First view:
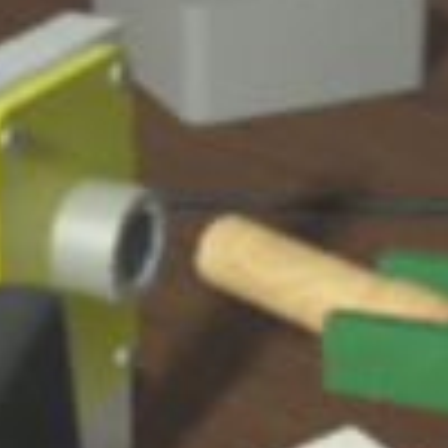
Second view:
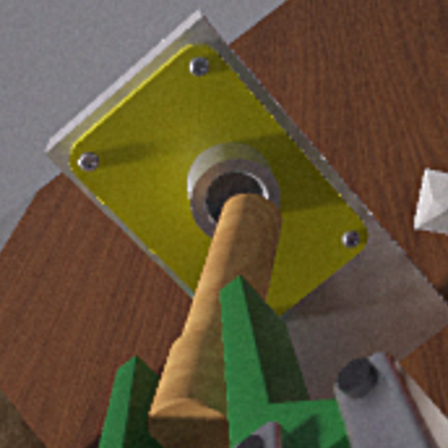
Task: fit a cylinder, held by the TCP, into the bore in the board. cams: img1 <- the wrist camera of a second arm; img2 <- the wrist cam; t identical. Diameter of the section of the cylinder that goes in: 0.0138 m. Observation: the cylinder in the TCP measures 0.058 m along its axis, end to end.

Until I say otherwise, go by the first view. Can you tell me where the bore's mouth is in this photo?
[141, 245]

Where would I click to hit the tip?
[225, 249]

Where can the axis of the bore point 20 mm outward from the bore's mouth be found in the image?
[234, 264]

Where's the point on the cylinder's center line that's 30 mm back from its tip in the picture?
[337, 299]

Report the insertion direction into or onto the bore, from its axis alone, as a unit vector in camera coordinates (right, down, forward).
[-0.96, -0.15, 0.23]

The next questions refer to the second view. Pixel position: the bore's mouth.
[235, 201]

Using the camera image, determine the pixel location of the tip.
[251, 218]

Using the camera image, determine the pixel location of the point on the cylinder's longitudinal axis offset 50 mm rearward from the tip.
[205, 395]

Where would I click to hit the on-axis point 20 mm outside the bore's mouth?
[246, 236]

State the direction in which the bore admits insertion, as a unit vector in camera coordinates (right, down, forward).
[-0.12, -0.33, 0.94]

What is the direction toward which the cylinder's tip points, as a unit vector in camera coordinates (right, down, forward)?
[0.17, -0.53, 0.83]

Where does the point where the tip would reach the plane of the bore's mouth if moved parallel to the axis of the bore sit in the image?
[242, 191]

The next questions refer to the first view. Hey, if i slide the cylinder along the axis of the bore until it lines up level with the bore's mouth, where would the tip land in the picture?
[148, 234]

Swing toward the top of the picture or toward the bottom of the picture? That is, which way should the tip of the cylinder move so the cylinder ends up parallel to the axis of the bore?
down

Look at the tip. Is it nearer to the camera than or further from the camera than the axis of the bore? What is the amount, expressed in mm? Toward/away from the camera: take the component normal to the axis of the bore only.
further, 2 mm

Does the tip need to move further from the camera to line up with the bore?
no

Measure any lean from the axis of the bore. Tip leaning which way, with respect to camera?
Away from the camera.

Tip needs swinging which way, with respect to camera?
Toward the camera.

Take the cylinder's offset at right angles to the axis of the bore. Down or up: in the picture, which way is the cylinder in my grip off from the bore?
up
